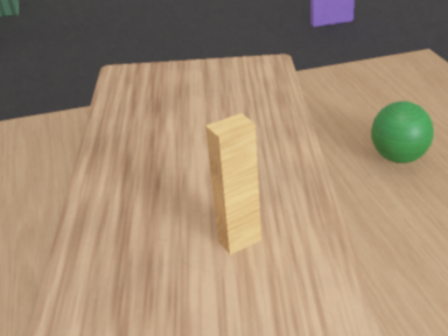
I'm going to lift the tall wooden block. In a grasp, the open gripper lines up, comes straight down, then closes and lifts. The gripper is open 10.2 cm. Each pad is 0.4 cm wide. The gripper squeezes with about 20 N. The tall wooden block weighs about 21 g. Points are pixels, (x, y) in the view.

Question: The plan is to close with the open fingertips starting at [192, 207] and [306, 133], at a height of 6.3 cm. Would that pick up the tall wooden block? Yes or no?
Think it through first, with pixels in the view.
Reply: Way in: clear.
The fingers overlap it by 2.8 cm from their tips.
They only catch its edge, so the first finger pushes it aside.
Answer: No
